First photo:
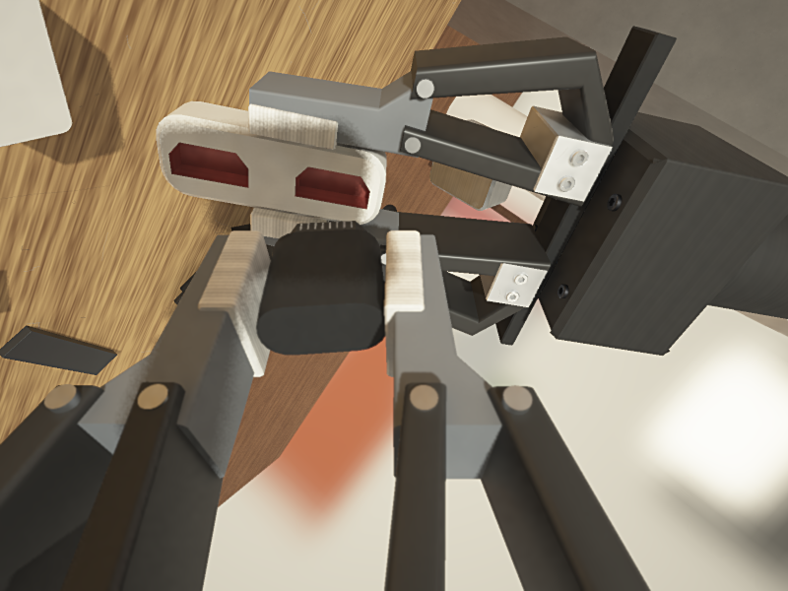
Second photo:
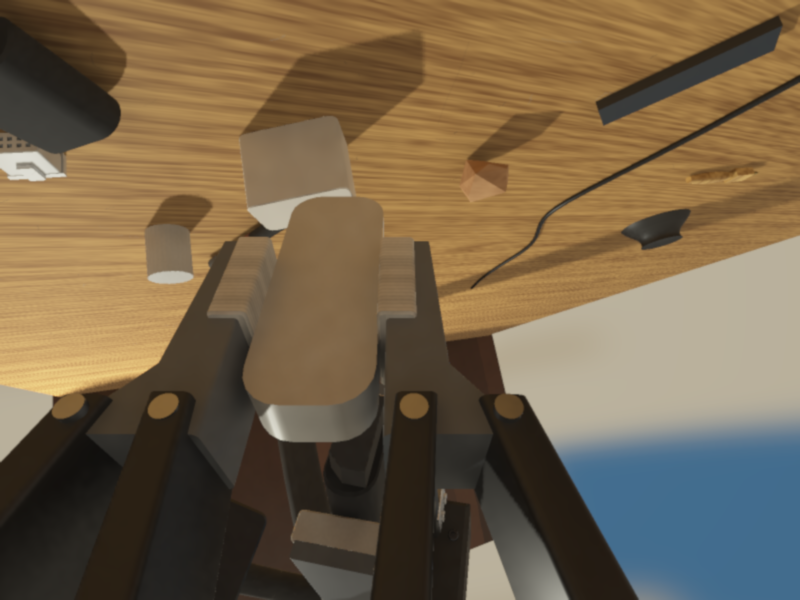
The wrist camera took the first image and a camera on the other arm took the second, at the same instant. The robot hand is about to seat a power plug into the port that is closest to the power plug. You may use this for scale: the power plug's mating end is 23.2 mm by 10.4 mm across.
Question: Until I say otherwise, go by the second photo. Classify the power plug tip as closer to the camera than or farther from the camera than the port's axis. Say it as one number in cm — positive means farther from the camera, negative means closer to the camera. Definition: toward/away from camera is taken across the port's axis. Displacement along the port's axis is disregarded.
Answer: -0.32

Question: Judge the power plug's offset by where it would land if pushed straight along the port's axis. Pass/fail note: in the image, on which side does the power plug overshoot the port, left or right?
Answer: Right

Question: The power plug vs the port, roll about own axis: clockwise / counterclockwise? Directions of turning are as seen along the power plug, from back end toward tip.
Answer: Counterclockwise

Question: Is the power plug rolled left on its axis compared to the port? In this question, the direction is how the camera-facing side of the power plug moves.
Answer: Yes

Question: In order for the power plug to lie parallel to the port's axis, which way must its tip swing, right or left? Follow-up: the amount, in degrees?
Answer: Left, 2.1°

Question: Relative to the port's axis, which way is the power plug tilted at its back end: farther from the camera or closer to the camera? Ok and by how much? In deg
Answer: Closer, 5.1°

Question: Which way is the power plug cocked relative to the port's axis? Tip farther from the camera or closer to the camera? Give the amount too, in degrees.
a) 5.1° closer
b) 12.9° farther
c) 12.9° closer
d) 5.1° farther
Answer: d
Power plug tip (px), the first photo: (328, 237)
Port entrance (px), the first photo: (333, 187)
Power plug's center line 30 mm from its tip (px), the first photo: (324, 304)
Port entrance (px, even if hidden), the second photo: (325, 380)
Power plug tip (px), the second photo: (357, 427)
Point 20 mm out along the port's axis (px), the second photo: (334, 422)
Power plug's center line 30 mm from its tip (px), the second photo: (362, 482)
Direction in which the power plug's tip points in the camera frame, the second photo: [0.01, -0.76, -0.64]
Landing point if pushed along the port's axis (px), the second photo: (351, 386)
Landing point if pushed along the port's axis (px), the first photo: (336, 206)

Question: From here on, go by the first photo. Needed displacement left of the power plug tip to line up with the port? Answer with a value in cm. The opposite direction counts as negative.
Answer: 0.24

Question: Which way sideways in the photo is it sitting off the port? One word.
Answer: right

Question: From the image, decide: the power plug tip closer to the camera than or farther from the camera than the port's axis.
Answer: Farther

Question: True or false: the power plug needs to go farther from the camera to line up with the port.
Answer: False
